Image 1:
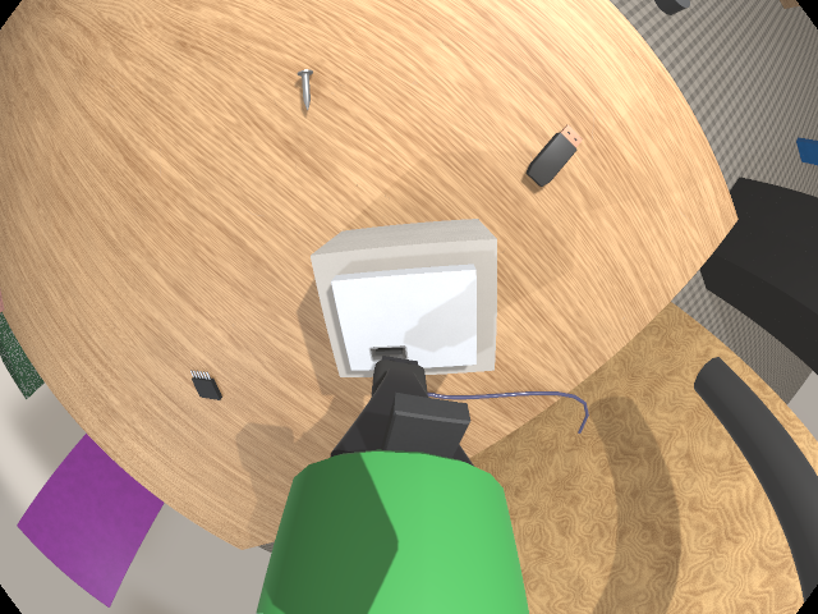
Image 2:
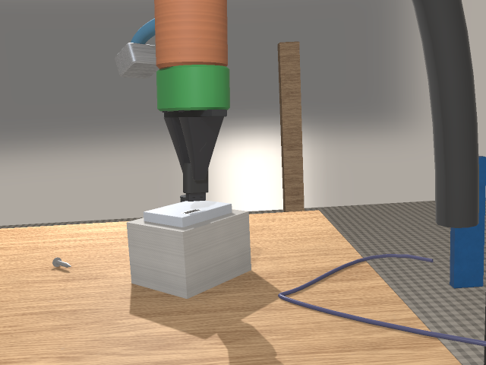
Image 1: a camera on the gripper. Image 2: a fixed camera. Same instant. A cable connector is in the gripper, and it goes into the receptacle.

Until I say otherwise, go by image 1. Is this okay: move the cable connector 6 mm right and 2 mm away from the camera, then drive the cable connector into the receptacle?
No. That move goes the wrong way. Swing the cable connector's rear end 5° left and 2° away from the camera, pivoting on its tip. Turn it 18° counterclockwise, as seen from its rear end. Move the cable connector 6 mm left and 2 mm away from the camera. Then slide it straight in.
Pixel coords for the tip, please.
(399, 363)
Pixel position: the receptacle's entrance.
(388, 353)
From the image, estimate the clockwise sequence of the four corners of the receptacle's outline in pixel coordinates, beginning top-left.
(370, 348), (405, 346), (406, 359), (372, 360)
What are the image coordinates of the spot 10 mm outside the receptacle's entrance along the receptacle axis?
(386, 365)
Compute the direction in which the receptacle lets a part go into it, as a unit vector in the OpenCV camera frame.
[0.06, -0.43, 0.90]
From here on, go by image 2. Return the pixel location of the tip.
(195, 200)
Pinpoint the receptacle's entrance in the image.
(191, 211)
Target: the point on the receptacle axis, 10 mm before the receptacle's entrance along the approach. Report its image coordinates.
(190, 200)
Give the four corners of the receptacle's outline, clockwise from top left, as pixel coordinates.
(181, 213), (195, 209), (201, 210), (187, 213)
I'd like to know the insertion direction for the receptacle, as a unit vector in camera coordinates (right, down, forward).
[0.05, 0.99, 0.16]
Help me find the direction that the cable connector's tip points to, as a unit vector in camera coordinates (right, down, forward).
[0.00, 1.00, 0.07]
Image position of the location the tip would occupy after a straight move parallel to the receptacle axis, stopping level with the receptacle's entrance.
(196, 210)
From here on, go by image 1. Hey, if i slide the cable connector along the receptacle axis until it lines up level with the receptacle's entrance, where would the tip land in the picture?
(400, 353)
